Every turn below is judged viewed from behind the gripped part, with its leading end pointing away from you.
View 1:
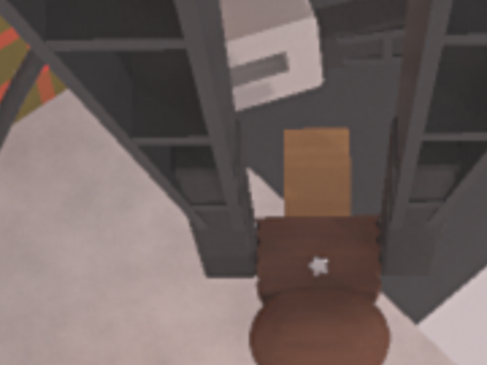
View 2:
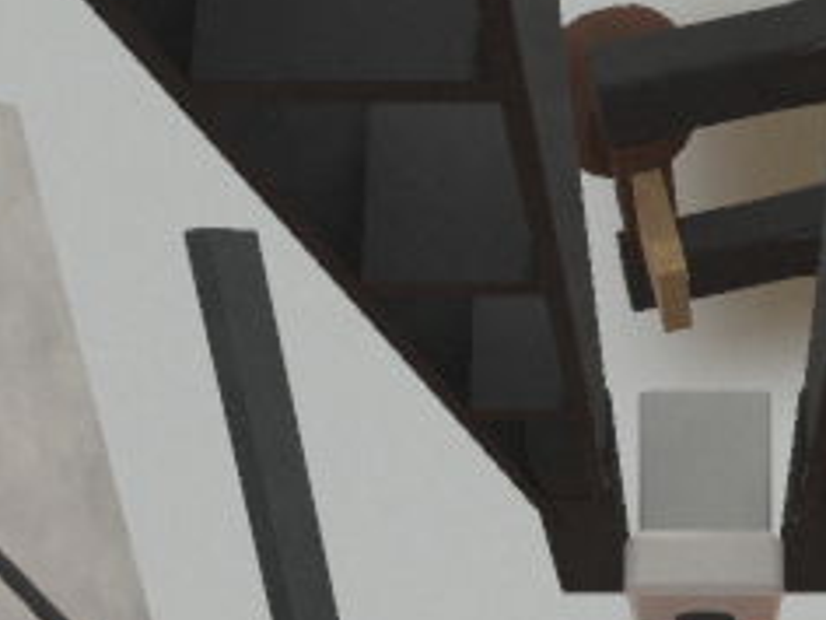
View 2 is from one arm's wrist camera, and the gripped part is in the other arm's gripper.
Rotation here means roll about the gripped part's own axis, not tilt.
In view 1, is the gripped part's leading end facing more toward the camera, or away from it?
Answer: Away
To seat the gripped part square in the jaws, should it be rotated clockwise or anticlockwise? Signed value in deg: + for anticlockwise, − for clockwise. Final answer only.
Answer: 0
